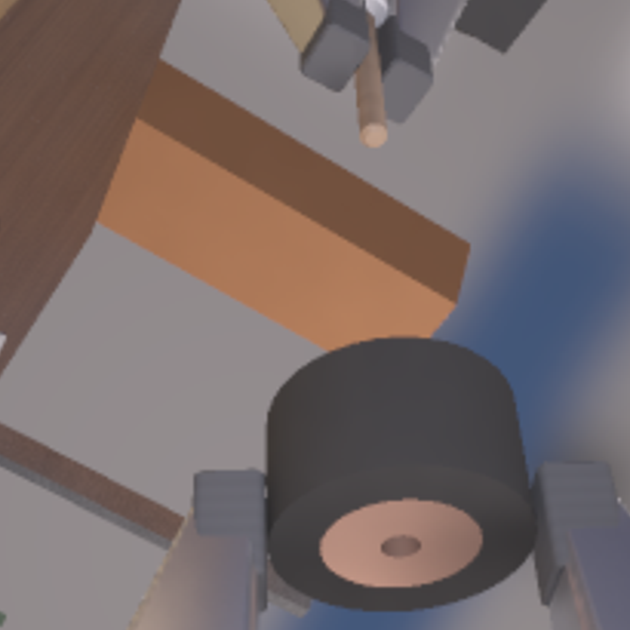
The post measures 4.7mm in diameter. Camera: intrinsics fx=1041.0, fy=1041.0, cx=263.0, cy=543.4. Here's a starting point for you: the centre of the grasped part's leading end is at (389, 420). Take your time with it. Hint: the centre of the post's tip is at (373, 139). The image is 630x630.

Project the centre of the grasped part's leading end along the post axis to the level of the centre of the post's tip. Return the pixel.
(364, 138)
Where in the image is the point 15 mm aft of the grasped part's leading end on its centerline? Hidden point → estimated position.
(397, 508)
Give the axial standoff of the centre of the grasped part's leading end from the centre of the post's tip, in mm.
62.5 mm
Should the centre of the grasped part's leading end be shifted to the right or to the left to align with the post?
right
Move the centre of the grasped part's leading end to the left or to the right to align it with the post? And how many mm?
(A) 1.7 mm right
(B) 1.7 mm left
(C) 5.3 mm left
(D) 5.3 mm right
A
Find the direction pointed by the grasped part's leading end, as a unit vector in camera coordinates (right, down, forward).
[0.00, -0.84, 0.55]
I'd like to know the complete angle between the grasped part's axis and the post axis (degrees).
0°
